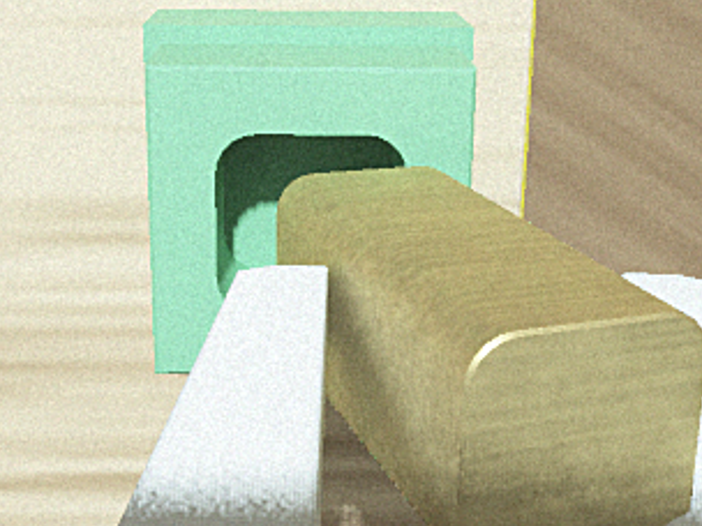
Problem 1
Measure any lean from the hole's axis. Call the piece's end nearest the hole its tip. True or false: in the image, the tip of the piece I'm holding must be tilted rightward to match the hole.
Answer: True
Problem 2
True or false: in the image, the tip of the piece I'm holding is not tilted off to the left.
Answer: False
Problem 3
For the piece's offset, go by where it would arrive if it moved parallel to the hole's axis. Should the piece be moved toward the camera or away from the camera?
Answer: toward the camera
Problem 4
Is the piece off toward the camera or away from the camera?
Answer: away from the camera
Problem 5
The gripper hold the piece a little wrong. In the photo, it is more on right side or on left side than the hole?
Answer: Right side
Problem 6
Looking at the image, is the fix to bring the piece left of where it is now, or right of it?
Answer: The fix is to bring it left.
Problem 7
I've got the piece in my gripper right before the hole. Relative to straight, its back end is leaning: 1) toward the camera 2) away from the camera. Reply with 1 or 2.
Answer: 2
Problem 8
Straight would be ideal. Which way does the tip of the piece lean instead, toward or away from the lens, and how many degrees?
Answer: Toward the lens, 3°
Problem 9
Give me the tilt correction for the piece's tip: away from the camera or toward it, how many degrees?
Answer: Away from the camera, 3°
